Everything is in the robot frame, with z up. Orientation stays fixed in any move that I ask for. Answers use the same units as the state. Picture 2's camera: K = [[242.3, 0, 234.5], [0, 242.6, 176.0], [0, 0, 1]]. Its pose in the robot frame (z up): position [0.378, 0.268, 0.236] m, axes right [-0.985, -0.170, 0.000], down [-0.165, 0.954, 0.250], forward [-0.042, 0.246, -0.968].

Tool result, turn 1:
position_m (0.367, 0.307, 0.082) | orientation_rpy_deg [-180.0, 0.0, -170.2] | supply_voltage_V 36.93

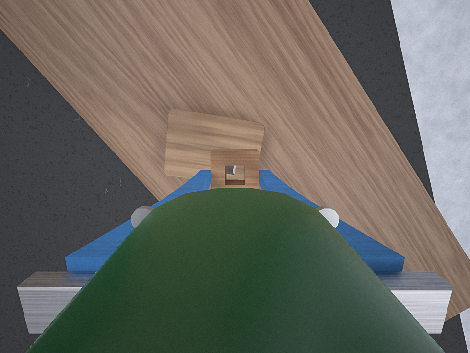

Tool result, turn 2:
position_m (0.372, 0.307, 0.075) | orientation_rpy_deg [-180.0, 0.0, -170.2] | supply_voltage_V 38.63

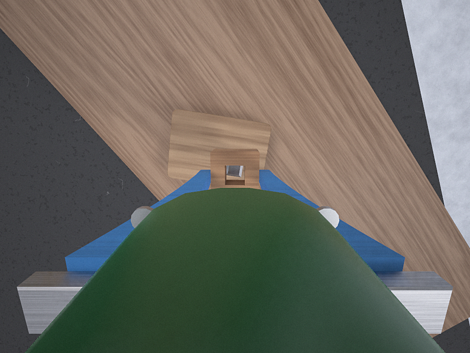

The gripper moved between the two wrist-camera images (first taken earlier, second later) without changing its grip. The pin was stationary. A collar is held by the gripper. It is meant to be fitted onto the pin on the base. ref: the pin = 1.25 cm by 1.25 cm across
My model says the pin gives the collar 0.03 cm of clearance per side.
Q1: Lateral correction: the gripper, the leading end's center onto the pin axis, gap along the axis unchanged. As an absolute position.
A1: (0.373, 0.307, 0.075)

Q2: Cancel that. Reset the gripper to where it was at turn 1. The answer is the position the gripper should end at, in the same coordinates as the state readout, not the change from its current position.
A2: (0.367, 0.307, 0.082)
